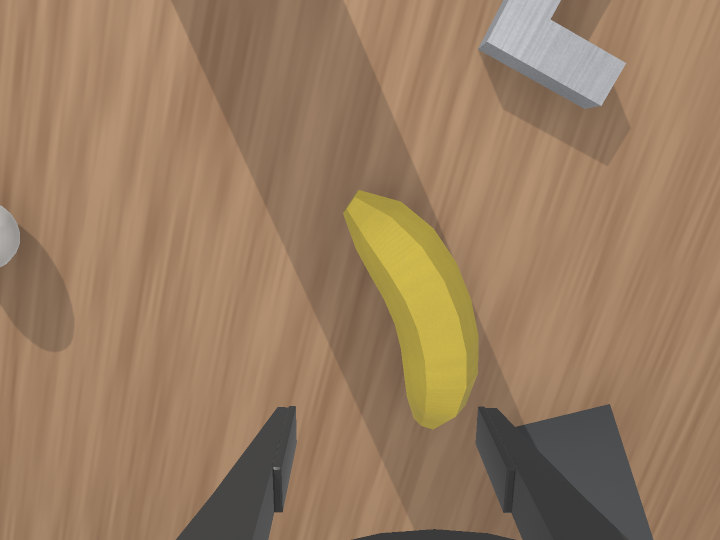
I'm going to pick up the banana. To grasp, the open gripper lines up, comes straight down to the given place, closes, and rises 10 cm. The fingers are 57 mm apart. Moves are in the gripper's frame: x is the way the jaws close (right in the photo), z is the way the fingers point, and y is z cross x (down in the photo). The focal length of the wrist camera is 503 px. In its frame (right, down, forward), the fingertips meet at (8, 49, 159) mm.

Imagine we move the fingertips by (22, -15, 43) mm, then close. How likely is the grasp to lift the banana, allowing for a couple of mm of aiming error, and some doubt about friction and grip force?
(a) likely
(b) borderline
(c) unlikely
c
